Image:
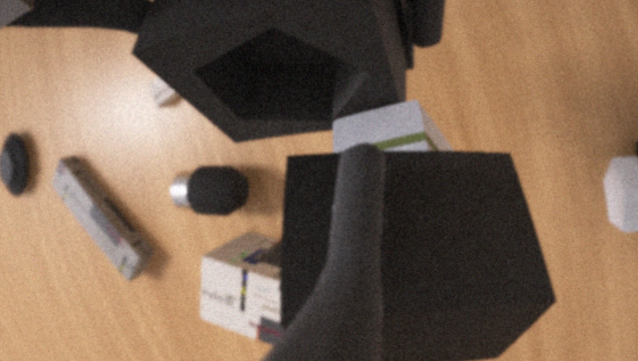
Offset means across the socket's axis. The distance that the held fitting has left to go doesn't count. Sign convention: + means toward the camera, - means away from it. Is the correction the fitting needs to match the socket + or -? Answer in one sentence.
The correction is +.
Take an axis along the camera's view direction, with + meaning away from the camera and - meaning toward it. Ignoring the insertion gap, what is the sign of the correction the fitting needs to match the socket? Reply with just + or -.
-
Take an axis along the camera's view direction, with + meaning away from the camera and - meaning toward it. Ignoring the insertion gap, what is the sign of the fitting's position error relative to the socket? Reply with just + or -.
+
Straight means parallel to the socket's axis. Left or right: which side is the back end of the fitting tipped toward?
Right
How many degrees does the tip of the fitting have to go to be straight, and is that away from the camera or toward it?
20°, toward the camera
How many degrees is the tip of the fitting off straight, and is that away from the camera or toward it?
20°, away from the camera
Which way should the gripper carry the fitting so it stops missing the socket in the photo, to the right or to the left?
It should carry it to the left.
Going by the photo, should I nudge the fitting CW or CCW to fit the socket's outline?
Nudge it 14° CCW.
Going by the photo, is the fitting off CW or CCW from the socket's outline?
It's off 14° CW.
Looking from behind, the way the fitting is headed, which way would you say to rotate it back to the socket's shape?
Counterclockwise.
